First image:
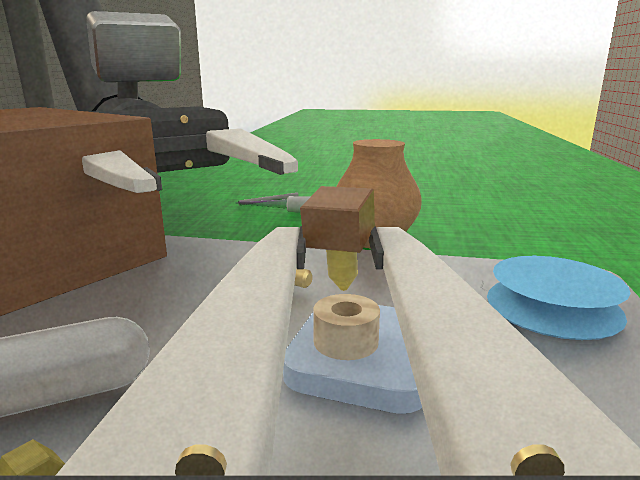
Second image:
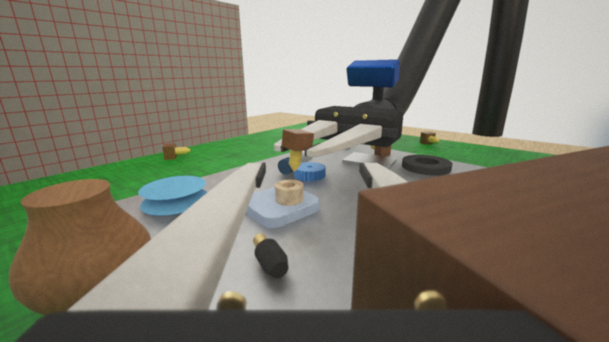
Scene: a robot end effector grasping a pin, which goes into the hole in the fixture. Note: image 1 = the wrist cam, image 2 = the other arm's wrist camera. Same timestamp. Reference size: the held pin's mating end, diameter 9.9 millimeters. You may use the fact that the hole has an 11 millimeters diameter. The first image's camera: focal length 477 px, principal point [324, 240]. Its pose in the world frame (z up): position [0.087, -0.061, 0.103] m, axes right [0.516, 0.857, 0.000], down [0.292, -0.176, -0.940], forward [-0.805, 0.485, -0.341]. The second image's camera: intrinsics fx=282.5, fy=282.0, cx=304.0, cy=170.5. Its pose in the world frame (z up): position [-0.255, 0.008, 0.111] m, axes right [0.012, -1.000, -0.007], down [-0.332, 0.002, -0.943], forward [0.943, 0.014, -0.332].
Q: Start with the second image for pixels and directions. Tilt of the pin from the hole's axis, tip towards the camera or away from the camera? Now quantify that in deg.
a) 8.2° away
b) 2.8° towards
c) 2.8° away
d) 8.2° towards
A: b
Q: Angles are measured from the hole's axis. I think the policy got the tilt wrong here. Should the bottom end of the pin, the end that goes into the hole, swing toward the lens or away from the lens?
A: away
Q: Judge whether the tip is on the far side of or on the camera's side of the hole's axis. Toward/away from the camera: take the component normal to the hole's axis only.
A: far side
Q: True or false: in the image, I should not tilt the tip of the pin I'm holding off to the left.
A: True
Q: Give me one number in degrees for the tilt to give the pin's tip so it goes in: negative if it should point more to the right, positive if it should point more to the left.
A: -7.1°
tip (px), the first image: [343, 288]
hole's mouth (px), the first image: [346, 308]
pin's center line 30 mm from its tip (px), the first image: [338, 206]
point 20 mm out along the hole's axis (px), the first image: [347, 256]
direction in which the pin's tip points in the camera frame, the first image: [0.07, 0.89, 0.44]
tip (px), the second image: [294, 170]
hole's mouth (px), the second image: [289, 184]
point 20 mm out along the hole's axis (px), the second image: [288, 161]
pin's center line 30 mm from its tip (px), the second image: [298, 134]
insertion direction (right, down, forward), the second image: [0.01, 0.94, 0.33]
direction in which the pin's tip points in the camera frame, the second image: [-0.11, 0.95, 0.28]
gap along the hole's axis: 10.8 mm
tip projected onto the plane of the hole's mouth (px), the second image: [294, 182]
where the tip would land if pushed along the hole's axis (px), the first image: [343, 317]
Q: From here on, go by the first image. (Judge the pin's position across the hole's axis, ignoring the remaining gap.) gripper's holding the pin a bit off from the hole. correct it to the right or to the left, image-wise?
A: to the right
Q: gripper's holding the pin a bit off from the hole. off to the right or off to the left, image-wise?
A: to the left
